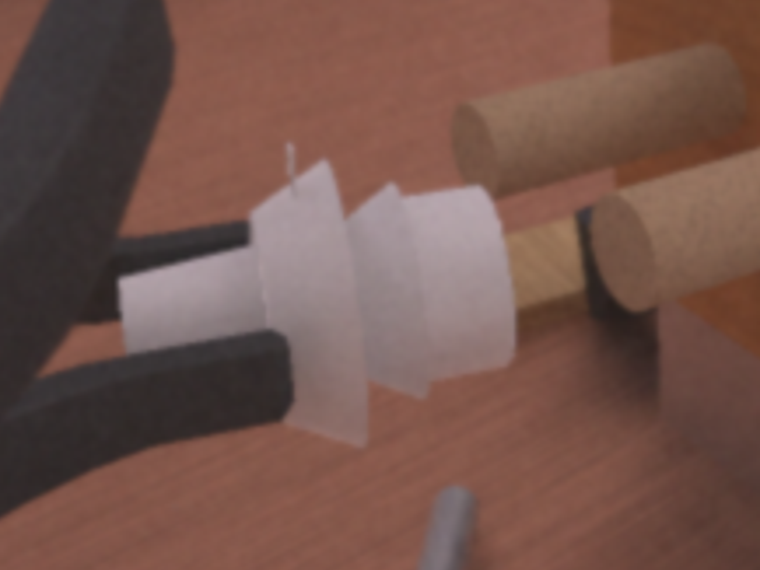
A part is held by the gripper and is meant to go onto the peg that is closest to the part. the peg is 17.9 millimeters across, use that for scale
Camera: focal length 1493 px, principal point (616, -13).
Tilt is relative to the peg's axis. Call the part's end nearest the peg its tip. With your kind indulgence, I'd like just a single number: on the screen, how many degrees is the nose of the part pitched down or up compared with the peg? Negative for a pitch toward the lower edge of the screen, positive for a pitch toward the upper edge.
-7°

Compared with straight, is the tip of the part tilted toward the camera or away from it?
The tip is tilted 12° toward the camera.

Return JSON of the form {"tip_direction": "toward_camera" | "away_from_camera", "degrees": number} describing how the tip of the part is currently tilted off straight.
{"tip_direction": "toward_camera", "degrees": 12}

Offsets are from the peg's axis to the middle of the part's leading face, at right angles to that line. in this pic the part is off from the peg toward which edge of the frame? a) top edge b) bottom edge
a

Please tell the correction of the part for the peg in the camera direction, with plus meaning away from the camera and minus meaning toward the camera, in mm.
-11 mm
